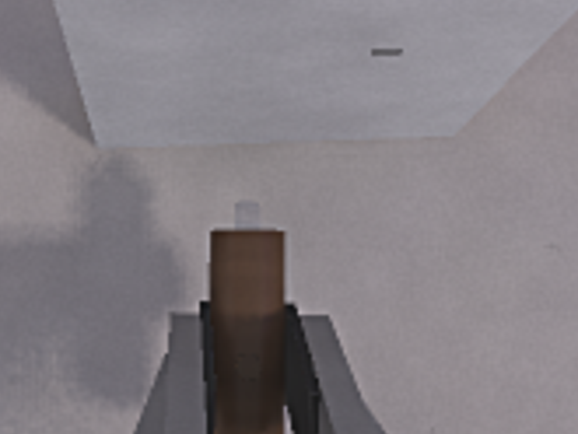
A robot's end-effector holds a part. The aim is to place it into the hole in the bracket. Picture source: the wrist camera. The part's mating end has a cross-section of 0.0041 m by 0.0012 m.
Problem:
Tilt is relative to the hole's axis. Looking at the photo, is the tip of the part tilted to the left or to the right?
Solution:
To the right.
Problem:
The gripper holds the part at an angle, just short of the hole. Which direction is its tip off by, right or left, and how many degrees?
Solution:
Right, 3 degrees
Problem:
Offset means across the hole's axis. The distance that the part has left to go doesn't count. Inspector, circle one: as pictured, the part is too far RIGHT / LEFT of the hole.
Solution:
Left
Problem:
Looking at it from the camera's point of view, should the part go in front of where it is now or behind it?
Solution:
front
